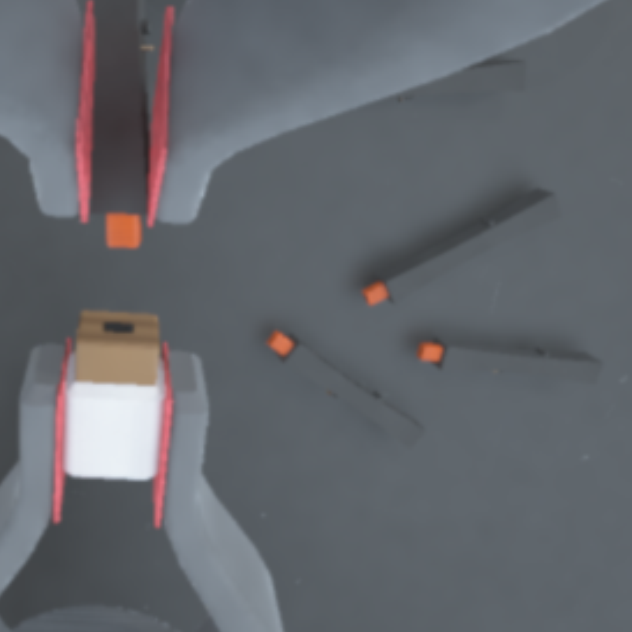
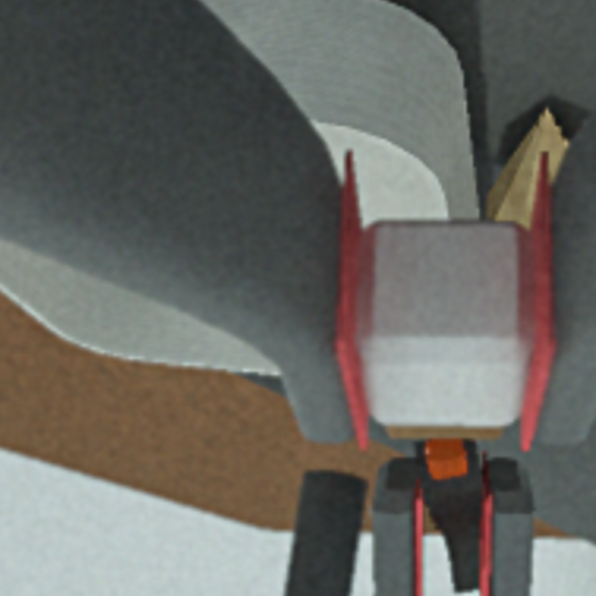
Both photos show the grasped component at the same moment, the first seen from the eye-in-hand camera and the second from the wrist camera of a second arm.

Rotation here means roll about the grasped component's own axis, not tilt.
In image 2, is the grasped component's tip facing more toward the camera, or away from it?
toward

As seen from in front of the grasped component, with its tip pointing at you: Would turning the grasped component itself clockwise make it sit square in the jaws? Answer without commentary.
yes

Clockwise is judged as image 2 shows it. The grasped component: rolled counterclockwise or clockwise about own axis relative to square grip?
counterclockwise

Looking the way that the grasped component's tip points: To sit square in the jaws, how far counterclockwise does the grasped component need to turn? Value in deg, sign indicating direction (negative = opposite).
8
